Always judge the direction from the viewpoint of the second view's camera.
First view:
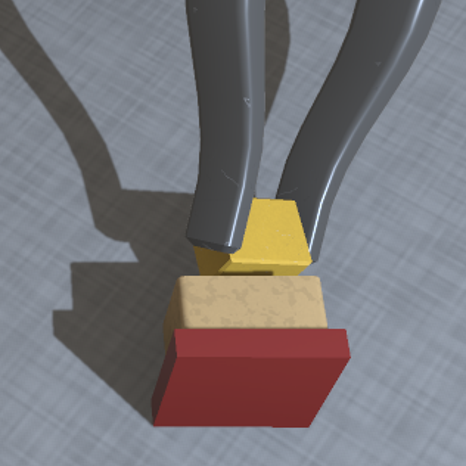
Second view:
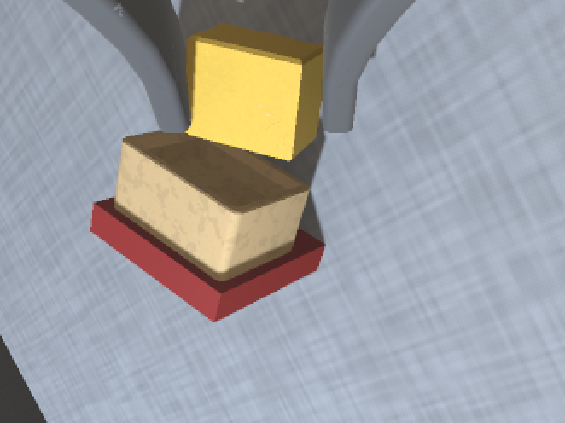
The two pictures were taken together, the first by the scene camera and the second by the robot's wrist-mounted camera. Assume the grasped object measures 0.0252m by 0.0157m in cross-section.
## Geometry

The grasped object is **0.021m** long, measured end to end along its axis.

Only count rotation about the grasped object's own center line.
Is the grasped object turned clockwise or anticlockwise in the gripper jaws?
Clockwise
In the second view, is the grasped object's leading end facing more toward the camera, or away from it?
Away
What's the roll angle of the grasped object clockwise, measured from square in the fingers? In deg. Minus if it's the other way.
20.4
